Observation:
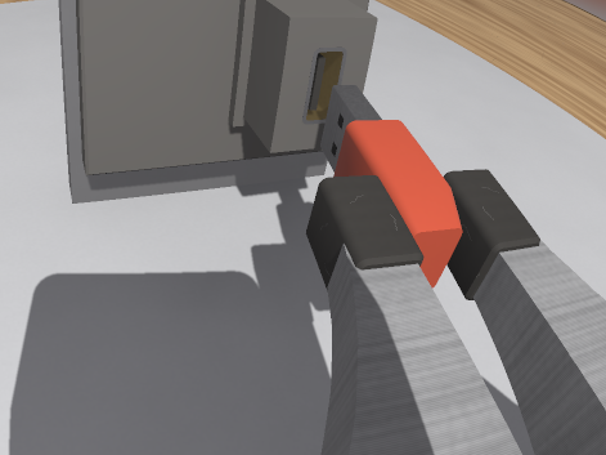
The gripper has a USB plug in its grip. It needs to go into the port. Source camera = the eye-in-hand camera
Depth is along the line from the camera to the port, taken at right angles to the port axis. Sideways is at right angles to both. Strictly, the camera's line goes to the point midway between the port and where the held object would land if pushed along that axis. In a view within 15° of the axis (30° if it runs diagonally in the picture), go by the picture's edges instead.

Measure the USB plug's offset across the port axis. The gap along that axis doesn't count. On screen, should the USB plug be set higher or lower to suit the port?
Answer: higher
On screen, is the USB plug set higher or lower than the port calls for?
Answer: lower
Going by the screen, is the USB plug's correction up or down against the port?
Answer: The correction is up on the screen.
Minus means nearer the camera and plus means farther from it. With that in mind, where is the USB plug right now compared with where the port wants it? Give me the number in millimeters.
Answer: +3.9 mm
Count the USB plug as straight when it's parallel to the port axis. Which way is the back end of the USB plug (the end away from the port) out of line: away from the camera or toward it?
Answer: Toward it
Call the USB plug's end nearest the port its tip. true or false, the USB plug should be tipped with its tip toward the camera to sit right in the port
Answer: true
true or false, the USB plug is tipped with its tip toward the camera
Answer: false
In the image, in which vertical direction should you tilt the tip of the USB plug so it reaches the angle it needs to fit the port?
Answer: Down
